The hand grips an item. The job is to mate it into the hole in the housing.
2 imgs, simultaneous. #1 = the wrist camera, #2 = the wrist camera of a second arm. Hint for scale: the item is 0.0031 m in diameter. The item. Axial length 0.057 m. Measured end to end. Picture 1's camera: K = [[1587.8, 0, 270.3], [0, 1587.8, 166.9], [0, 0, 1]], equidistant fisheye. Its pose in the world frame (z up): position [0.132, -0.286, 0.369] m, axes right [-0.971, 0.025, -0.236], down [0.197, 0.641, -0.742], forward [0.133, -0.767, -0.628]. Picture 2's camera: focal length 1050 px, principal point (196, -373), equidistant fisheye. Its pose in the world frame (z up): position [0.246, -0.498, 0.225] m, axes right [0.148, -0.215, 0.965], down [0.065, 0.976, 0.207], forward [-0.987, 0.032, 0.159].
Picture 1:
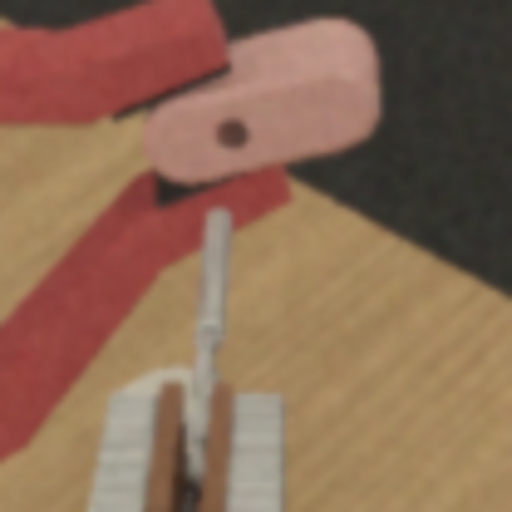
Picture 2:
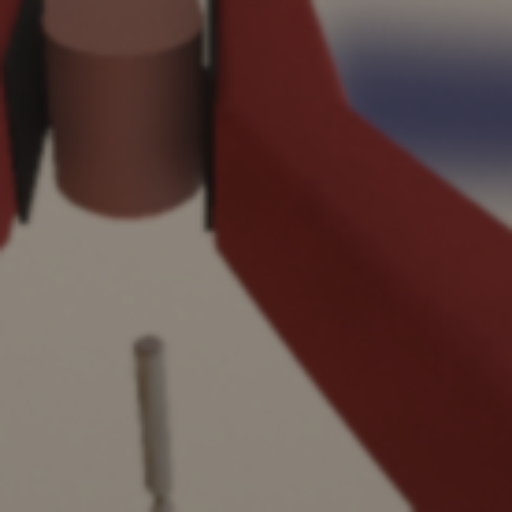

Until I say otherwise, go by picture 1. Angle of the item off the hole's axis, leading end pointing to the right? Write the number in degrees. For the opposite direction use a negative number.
-1
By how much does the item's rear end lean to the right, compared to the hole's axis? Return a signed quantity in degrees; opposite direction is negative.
+1
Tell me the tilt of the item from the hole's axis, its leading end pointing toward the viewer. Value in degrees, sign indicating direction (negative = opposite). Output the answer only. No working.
-1
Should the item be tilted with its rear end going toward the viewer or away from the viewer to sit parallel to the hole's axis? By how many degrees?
away, 1 degree
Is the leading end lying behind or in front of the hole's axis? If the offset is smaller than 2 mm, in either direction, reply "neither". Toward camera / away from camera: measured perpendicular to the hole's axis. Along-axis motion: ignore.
neither
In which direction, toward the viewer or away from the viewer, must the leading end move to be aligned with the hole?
away
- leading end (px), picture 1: (219, 218)
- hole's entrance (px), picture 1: (232, 135)
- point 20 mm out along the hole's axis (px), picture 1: (223, 209)
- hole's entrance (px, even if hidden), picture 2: (126, 151)
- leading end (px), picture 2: (148, 343)
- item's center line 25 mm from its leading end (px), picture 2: (159, 484)
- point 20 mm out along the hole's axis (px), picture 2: (134, 312)
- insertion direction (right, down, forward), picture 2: [-0.01, -1.00, -0.07]
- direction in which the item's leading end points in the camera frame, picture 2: [-0.02, -1.00, -0.10]
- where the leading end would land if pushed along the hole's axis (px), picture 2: (140, 150)
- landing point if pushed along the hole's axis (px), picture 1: (230, 127)
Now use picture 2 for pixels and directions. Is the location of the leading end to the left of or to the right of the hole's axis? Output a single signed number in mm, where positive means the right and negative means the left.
+1.3
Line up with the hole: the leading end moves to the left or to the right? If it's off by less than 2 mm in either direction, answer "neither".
neither
